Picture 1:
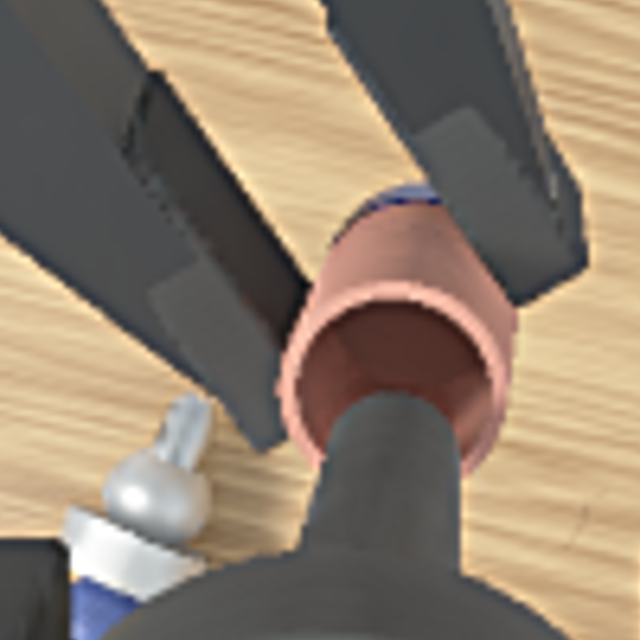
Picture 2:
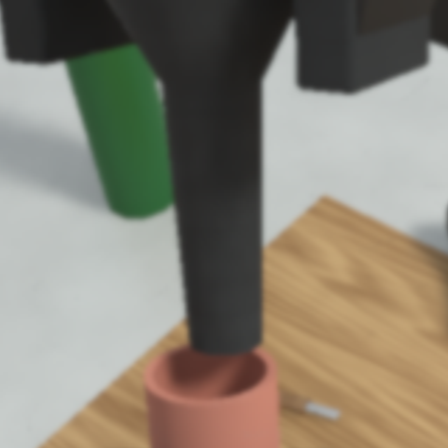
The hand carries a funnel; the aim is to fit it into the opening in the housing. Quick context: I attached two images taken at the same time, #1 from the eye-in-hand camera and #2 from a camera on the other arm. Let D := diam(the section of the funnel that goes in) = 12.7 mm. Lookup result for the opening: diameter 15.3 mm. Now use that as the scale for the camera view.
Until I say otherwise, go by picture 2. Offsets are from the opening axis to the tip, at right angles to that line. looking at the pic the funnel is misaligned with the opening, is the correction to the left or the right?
to the left
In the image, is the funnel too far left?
No
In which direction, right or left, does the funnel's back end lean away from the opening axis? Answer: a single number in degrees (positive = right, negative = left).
0.3
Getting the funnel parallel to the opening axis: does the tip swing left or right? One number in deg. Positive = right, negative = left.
0.3
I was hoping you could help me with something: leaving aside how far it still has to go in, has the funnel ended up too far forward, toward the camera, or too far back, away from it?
back
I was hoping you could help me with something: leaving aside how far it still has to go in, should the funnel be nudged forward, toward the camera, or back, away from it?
forward
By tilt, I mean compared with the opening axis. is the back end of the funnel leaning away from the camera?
yes
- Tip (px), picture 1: (393, 454)
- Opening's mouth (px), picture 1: (393, 392)
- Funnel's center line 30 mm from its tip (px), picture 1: (369, 629)
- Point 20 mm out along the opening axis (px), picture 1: (370, 481)
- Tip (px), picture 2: (226, 340)
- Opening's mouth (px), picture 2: (210, 370)
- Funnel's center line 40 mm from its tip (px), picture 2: (210, 40)
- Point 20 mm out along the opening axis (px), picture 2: (201, 231)
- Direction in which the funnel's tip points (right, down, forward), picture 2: [0.03, 0.92, 0.38]
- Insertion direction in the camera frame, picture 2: [0.03, 0.90, 0.43]
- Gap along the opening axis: 3 mm
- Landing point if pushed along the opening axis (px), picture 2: (227, 357)
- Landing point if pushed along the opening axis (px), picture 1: (395, 443)
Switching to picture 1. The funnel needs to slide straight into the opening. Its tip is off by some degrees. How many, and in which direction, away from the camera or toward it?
2.3 degrees, toward the camera.
